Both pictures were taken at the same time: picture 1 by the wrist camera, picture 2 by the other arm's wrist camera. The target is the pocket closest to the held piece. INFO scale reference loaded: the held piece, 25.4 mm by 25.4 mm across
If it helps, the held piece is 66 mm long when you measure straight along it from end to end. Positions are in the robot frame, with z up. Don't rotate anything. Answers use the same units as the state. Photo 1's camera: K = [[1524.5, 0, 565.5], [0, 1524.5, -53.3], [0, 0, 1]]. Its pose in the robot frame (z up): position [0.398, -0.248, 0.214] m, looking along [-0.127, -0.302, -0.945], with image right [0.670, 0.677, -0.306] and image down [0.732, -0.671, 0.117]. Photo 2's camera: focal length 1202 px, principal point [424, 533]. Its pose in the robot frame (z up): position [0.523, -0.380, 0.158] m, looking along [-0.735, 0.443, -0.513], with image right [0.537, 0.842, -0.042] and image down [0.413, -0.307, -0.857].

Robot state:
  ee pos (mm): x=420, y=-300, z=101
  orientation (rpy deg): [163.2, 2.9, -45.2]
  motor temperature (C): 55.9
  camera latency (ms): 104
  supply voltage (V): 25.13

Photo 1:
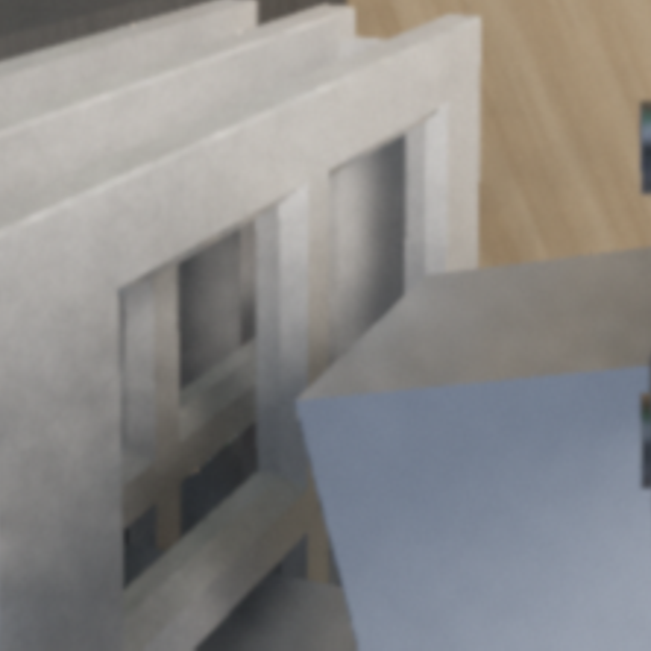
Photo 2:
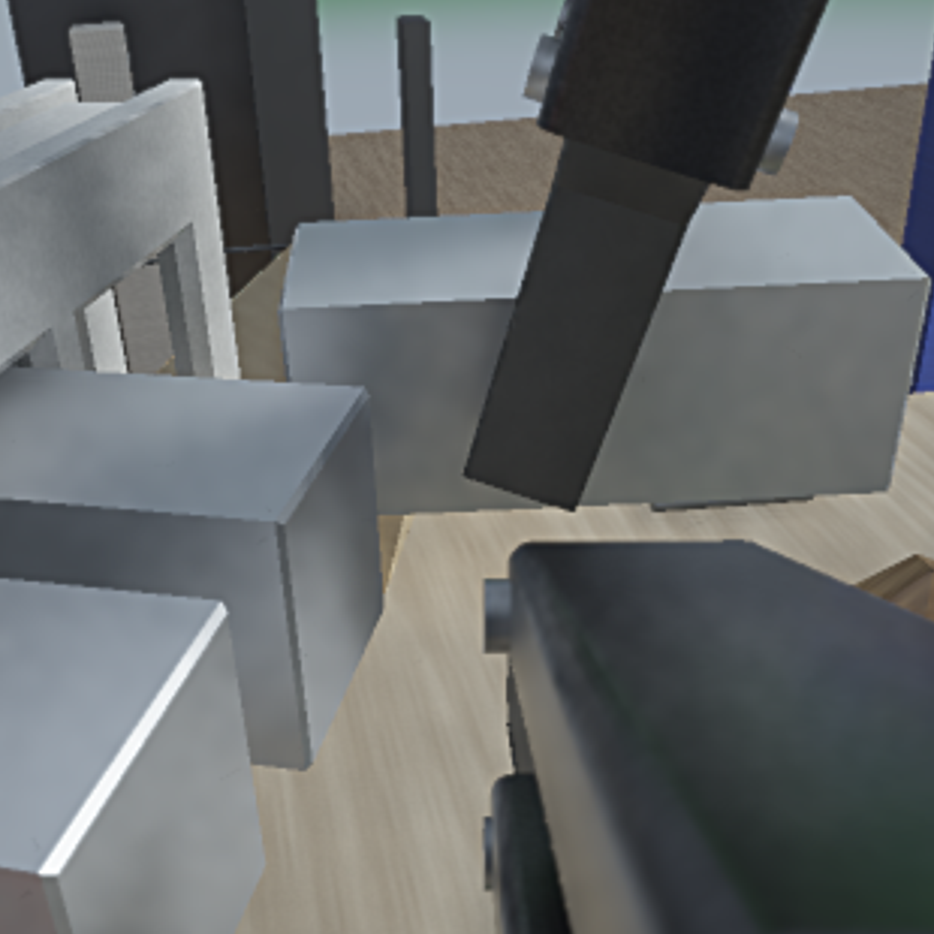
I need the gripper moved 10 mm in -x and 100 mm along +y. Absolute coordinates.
x=410, y=-200, z=101
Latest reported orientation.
[163.2, 2.9, -45.2]
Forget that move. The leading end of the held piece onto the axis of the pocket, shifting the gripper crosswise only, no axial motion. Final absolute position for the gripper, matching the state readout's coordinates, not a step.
x=419, y=-299, z=96
